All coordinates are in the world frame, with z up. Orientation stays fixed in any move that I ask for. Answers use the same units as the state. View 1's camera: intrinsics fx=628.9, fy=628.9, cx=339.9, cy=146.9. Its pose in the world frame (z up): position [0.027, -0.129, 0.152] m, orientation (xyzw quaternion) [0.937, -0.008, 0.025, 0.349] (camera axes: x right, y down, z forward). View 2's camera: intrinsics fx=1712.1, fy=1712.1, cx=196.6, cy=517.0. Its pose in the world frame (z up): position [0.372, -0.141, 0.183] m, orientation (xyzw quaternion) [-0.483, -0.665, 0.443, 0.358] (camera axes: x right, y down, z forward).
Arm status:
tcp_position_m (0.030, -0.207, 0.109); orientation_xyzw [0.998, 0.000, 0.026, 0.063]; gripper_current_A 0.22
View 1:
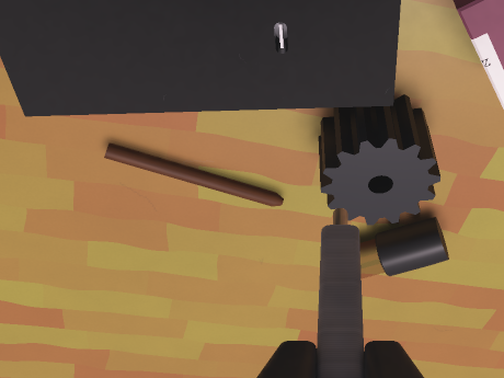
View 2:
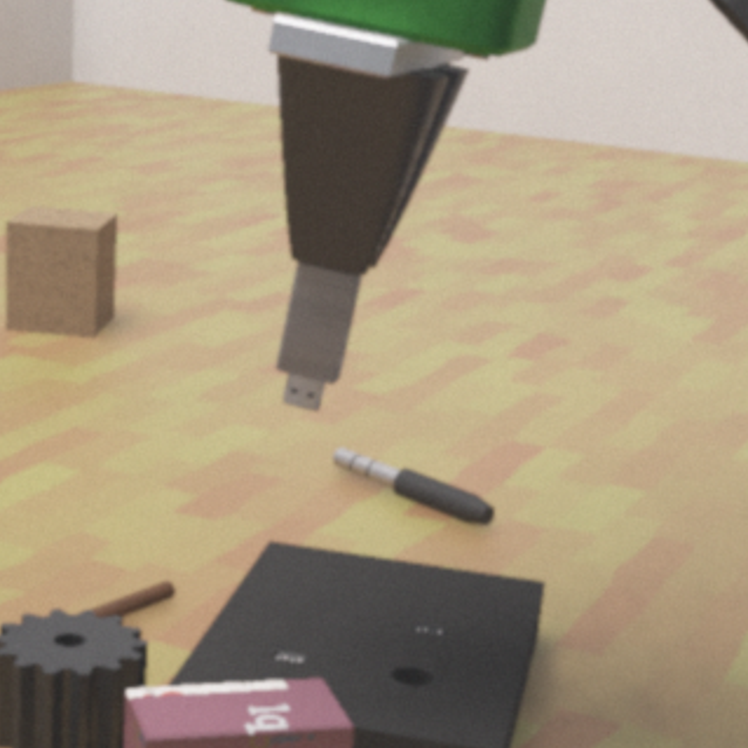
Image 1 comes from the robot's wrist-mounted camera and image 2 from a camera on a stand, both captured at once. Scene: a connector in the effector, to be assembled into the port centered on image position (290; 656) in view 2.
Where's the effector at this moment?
(0.030, -0.207, 0.109)

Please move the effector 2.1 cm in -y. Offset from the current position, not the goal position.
(0.000, -0.021, 0.000)
